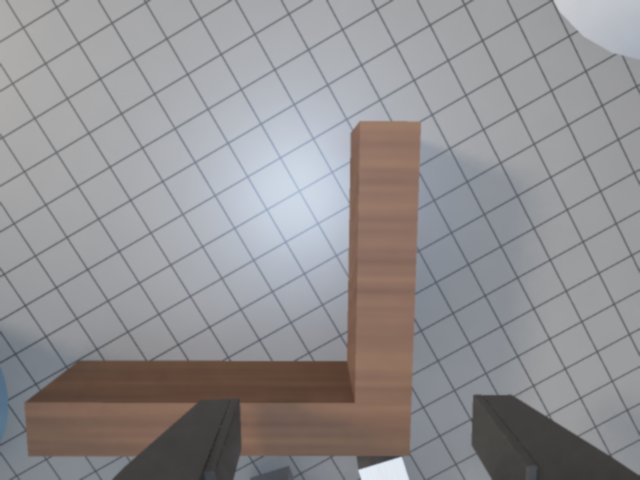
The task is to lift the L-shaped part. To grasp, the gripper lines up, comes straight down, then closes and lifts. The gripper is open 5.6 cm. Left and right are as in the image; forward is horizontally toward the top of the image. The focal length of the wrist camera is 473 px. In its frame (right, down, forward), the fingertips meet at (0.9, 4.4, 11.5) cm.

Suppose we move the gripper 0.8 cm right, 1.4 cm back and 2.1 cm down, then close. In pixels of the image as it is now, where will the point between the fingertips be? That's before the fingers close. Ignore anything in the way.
(378, 430)

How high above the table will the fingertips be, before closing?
1.5 cm

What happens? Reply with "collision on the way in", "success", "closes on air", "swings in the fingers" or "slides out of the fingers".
collision on the way in

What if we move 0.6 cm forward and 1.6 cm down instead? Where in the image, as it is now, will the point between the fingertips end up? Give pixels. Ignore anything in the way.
(351, 372)
